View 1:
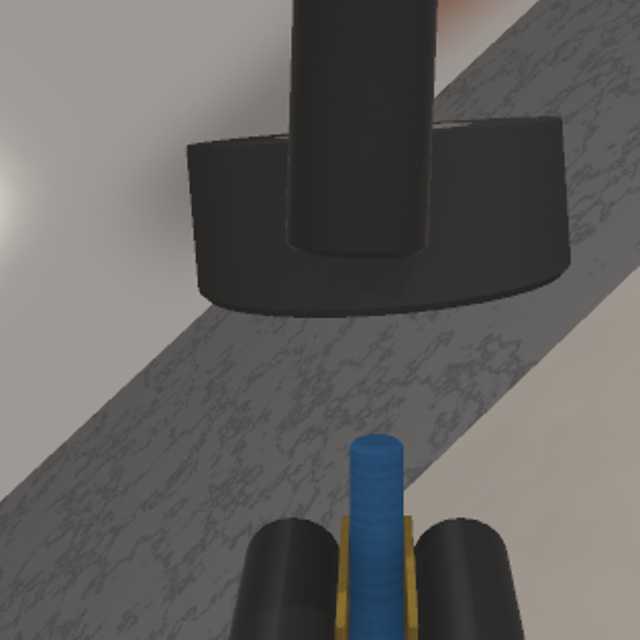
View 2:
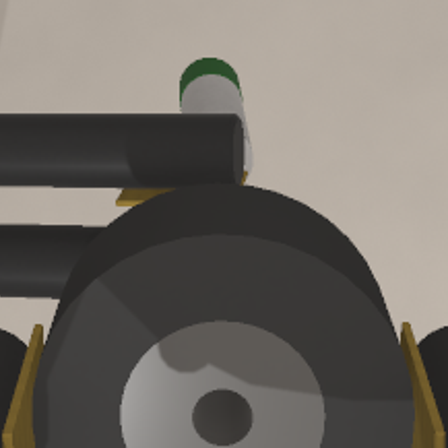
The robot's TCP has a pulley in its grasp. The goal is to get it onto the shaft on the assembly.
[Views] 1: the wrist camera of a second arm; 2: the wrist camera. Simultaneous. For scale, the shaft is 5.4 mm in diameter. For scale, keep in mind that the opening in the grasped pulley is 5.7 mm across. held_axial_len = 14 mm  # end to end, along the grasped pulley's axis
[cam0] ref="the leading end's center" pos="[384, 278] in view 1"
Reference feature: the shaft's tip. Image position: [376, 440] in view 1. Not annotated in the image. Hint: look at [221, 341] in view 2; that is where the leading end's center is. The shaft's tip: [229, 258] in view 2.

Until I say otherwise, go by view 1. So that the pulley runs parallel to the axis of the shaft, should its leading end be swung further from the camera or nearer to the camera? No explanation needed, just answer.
nearer
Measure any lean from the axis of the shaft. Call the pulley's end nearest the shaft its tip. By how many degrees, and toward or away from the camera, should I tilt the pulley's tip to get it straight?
2 degrees, toward the camera.
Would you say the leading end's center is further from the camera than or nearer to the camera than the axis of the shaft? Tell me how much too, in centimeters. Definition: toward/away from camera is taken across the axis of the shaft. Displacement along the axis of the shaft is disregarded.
nearer, 0.19 cm
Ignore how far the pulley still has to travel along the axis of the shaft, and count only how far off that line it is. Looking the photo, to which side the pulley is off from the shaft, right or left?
Right
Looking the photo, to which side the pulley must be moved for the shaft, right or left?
Left
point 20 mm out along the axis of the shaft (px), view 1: [375, 240]
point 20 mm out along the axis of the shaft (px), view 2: [240, 350]
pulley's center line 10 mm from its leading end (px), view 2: [222, 391]
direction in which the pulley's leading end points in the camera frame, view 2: [0.02, -0.13, 0.99]
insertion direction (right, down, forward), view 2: [-0.03, -0.20, 0.98]
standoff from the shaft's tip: 1.65 cm
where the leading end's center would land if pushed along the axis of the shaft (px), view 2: [215, 266]
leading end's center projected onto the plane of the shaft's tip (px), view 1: [385, 446]
